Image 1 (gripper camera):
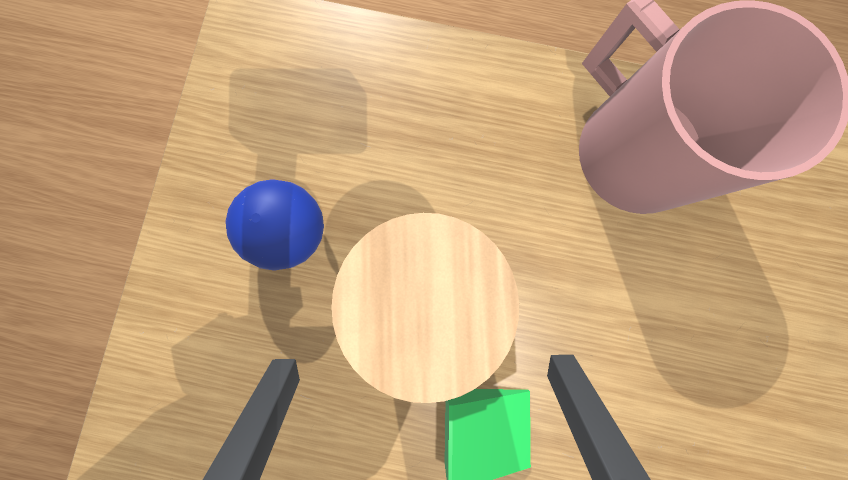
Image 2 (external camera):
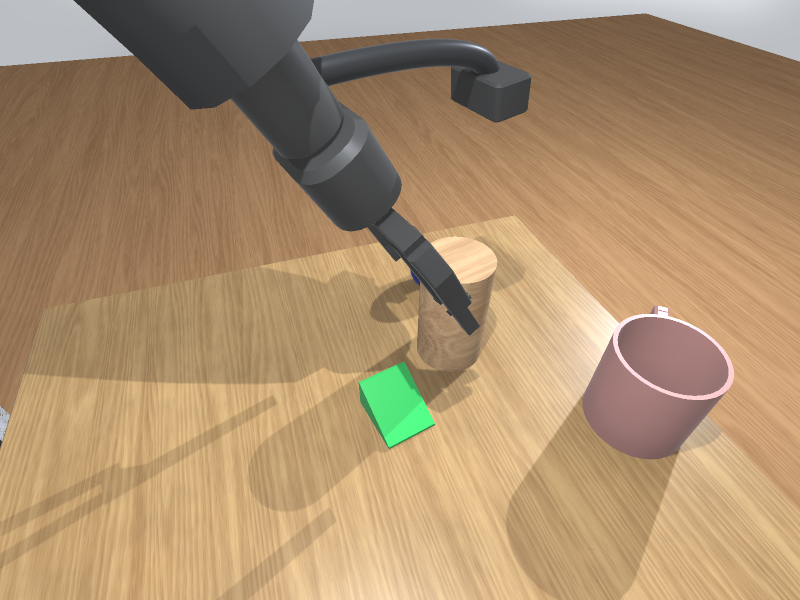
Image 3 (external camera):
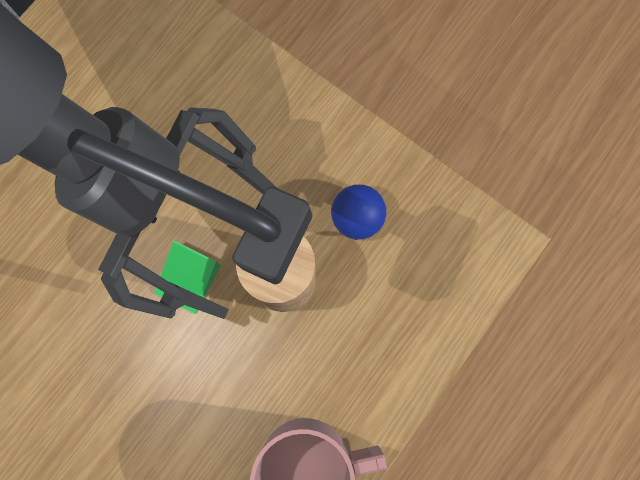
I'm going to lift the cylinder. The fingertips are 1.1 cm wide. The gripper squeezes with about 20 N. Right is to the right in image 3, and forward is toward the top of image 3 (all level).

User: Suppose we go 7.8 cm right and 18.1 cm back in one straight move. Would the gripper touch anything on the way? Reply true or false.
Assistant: true
